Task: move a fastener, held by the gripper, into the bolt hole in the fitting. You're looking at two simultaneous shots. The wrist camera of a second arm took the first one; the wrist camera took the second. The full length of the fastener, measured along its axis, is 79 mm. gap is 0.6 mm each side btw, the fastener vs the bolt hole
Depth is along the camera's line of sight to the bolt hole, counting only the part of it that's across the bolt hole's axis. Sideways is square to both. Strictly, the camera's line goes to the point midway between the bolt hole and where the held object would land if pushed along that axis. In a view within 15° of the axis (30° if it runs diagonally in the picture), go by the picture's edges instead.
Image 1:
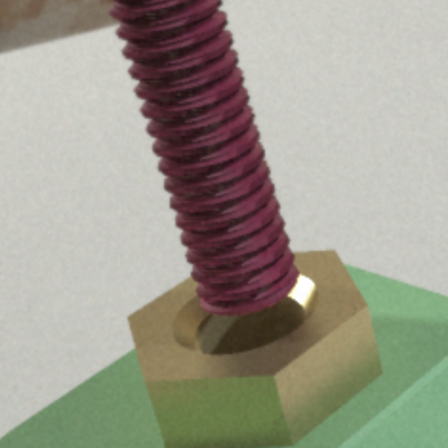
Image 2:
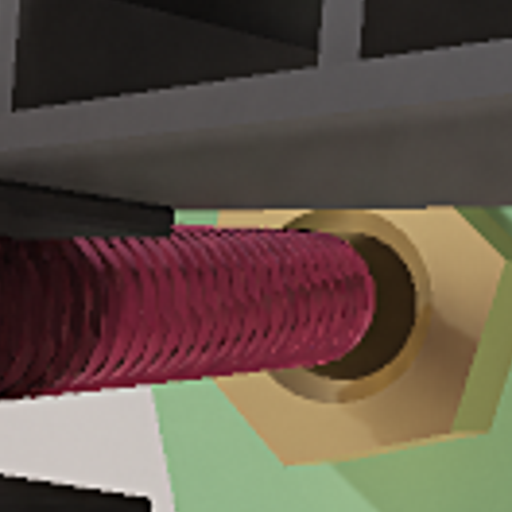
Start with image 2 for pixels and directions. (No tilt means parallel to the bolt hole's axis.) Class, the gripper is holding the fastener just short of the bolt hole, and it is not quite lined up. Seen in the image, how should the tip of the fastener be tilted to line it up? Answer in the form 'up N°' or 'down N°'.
down 4°
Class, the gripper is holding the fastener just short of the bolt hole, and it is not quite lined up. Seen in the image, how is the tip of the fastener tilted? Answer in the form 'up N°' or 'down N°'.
up 4°
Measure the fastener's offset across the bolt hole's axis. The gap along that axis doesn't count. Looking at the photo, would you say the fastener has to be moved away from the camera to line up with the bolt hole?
No
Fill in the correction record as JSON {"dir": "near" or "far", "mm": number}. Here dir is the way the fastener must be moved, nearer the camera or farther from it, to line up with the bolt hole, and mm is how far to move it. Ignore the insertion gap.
{"dir": "near", "mm": 1.0}
